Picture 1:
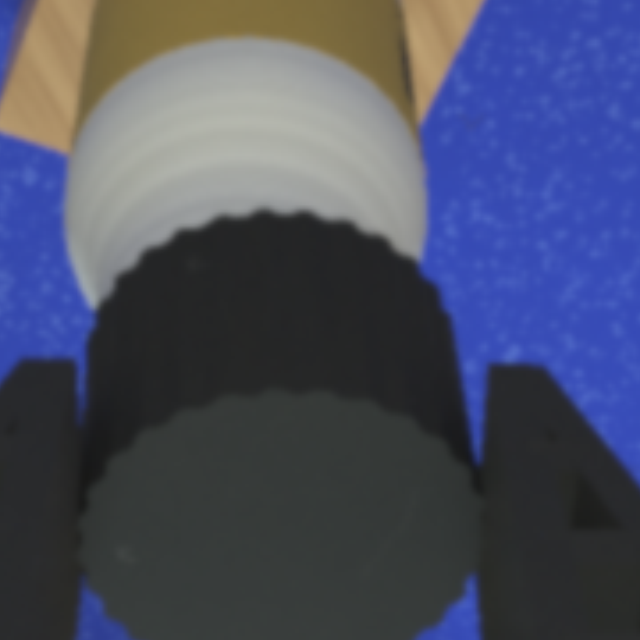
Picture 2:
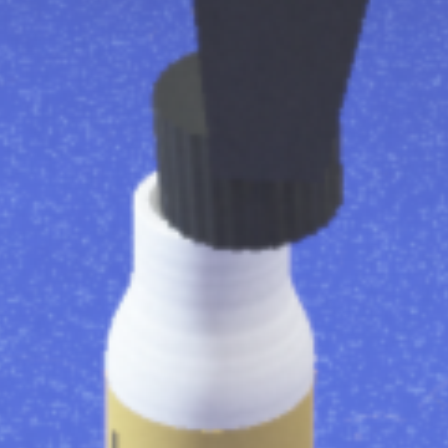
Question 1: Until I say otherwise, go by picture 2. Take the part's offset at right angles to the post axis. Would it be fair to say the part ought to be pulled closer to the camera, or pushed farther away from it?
pushed

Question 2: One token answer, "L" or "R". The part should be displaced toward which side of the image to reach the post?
L

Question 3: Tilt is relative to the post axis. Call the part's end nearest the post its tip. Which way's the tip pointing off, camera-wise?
Away from the camera.

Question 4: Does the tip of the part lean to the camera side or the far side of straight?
It leans to the far side, by 2.2°.

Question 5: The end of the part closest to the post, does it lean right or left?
It leans right.
